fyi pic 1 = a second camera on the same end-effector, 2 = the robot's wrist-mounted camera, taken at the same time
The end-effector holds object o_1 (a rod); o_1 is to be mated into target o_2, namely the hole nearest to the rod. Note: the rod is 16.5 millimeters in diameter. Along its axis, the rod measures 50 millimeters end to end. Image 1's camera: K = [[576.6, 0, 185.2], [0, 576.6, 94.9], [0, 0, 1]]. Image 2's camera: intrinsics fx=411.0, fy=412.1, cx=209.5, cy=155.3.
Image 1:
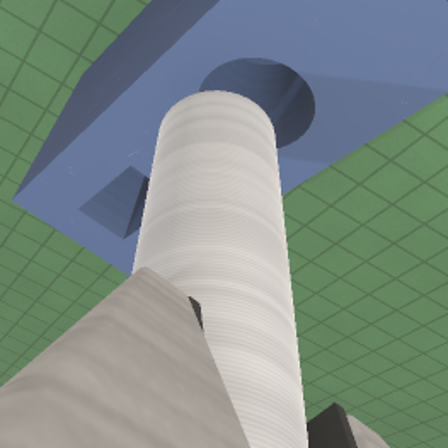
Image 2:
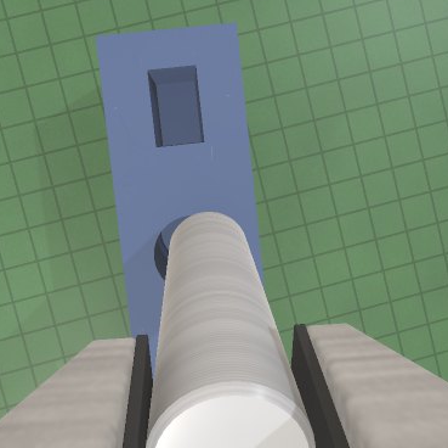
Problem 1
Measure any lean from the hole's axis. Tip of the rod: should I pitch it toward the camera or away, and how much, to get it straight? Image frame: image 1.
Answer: Toward, 7°
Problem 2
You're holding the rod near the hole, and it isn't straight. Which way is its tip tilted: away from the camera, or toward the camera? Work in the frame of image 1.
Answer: away
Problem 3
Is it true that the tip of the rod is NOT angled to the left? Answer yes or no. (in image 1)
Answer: no
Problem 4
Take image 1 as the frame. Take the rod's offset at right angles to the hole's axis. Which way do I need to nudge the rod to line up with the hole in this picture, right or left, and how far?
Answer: Right, 4.8 mm
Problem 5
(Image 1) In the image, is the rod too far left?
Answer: Yes
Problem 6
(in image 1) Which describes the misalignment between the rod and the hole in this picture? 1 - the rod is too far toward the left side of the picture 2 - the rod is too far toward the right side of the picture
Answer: 1
